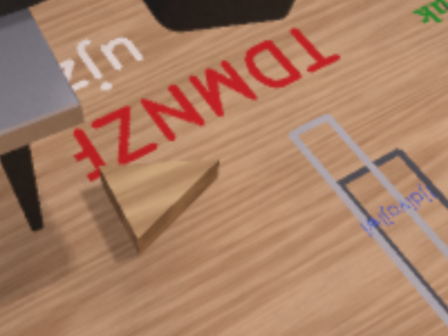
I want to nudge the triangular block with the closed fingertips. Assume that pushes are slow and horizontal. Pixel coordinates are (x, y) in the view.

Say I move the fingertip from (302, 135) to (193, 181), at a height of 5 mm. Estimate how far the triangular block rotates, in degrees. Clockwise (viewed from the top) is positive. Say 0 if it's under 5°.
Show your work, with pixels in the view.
In the view, it goes mostly left.
The center of mass is at (153, 196).
The push's line passes through the center of mass.
Pushing left, through the center of mass, slides it with almost no turn.
Answer: 0
